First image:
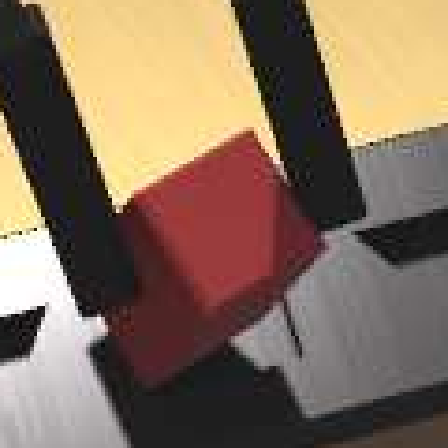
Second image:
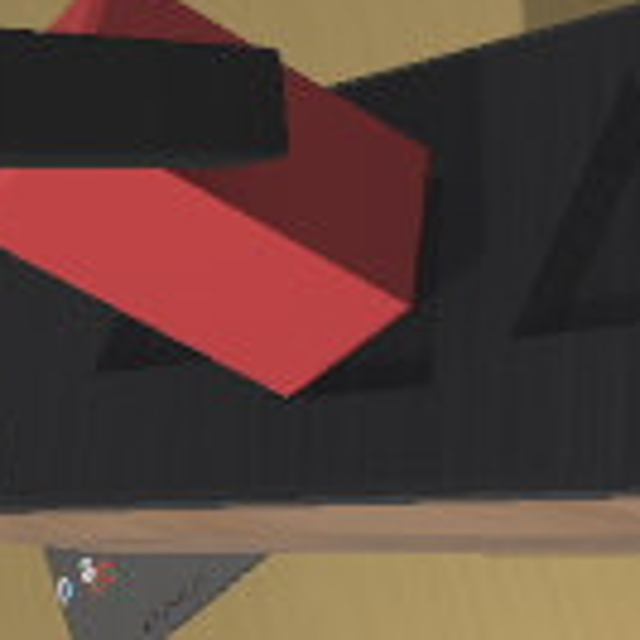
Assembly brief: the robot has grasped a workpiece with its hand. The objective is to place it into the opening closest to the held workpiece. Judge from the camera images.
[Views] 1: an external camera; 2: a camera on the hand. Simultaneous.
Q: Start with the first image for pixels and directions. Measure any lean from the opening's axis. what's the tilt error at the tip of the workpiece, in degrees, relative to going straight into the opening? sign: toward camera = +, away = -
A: -16°

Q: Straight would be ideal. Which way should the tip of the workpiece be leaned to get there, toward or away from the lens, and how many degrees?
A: Toward the lens, 16°

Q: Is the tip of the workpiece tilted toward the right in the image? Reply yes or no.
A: no

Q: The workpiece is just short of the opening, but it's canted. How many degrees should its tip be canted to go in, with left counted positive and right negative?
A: -15°

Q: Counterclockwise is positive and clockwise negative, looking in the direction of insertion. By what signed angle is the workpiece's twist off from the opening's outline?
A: +20°

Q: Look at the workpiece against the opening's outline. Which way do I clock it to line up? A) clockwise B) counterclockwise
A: A

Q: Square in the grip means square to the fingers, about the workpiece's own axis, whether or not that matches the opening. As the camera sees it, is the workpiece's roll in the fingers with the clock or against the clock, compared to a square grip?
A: against the clock

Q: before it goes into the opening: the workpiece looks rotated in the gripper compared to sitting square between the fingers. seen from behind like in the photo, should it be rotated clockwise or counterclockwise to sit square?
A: clockwise

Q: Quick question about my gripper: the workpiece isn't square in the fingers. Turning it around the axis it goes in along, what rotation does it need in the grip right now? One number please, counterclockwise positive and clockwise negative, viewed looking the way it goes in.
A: -14°

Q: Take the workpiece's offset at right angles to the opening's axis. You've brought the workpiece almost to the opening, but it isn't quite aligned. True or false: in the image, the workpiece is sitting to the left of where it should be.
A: True

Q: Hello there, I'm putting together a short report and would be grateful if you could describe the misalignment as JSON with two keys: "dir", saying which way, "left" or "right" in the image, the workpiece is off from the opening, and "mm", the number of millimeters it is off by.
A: {"dir": "left", "mm": 4.7}
